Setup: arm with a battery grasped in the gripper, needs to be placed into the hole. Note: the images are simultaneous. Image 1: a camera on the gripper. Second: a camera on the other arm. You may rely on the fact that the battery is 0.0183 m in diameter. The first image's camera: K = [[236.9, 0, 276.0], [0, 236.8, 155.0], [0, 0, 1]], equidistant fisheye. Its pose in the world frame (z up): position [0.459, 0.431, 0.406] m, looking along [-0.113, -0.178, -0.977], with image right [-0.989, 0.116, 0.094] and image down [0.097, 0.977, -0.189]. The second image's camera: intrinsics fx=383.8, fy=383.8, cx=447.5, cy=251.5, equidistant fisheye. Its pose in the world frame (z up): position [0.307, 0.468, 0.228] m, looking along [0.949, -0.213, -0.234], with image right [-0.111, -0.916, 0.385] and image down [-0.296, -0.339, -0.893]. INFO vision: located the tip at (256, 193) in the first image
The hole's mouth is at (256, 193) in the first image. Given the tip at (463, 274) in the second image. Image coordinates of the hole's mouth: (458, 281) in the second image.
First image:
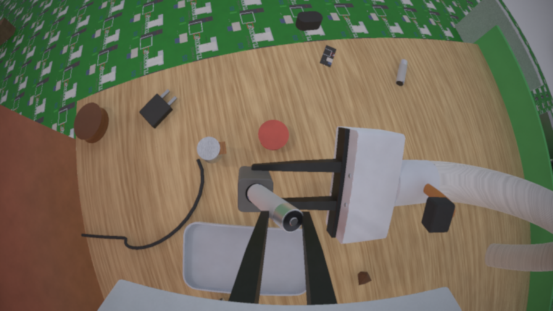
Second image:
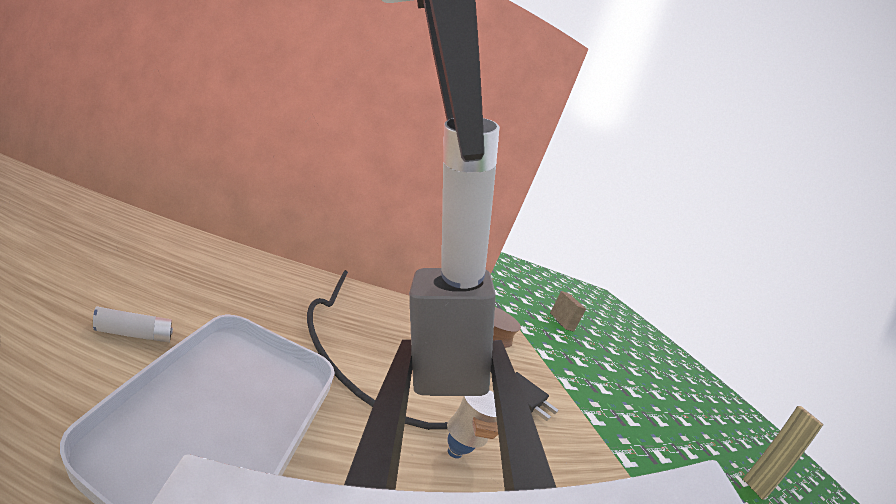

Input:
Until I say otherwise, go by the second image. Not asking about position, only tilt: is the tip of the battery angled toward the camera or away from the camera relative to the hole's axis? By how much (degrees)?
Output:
away, 20 degrees

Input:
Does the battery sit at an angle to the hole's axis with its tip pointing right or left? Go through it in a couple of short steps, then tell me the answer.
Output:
Tip at (463, 274)
30 mm back along its center line: (466, 213)
If it were straight, that would be at (464, 203)
The difference has a component of 2.5 px right
At about 2.59 px/mm, that's 2.5 / 2.59 = 1.0 mm
Its rear end leans asin(1.0 / 30) = 2° that way, so its tip points left
So: left
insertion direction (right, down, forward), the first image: [-0.13, -0.20, 0.97]
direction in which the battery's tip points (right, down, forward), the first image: [-0.47, -0.17, 0.87]
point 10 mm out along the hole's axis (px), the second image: (458, 259)
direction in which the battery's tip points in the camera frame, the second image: [-0.02, 0.79, 0.61]
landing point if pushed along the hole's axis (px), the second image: (462, 281)
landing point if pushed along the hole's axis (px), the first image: (256, 191)
